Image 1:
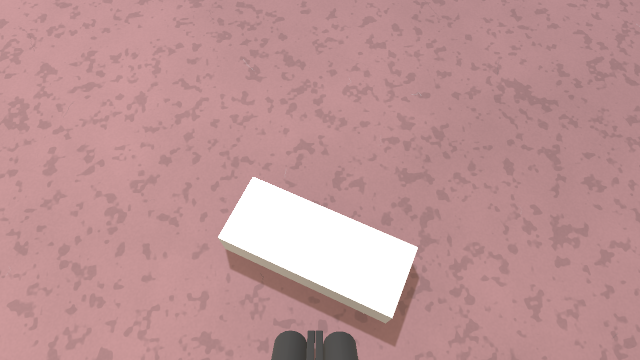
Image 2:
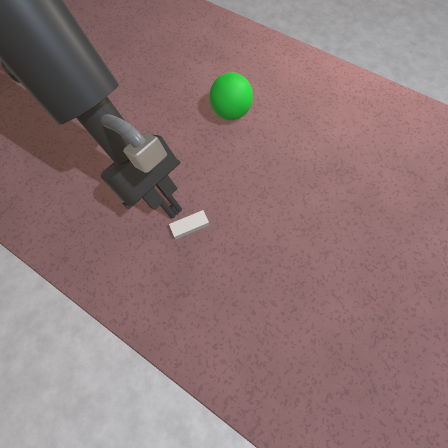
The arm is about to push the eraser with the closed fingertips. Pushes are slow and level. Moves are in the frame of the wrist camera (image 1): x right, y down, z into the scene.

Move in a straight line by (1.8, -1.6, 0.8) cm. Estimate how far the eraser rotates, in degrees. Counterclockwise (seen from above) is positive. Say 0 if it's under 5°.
26

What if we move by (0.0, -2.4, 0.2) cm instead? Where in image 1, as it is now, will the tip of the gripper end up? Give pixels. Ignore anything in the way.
(315, 254)

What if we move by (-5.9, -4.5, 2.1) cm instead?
(131, 178)

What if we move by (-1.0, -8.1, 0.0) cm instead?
(276, 43)
